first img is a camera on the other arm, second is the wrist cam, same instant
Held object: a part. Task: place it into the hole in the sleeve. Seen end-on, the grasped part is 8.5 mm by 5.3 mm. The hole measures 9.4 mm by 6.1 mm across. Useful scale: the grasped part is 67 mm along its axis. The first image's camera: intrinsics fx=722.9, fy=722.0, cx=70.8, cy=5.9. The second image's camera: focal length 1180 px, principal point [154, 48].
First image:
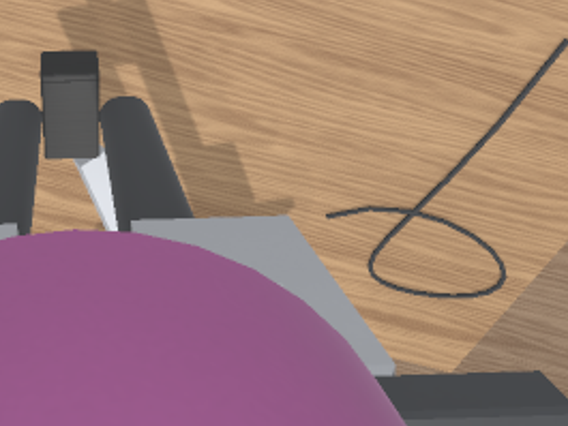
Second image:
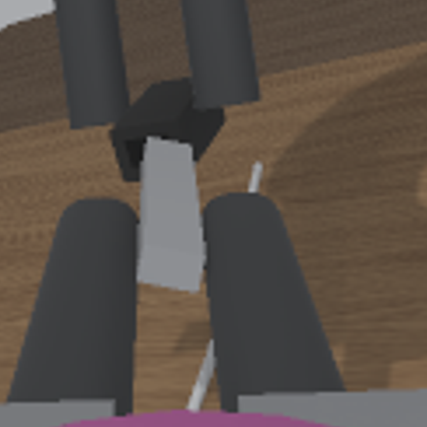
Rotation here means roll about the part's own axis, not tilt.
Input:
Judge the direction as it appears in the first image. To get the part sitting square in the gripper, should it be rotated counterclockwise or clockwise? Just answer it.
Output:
Clockwise
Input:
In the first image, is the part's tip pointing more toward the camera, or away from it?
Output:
Toward
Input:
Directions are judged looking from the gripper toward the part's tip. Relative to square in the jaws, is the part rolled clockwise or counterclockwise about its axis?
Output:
Clockwise
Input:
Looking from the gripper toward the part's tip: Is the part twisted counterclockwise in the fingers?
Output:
No
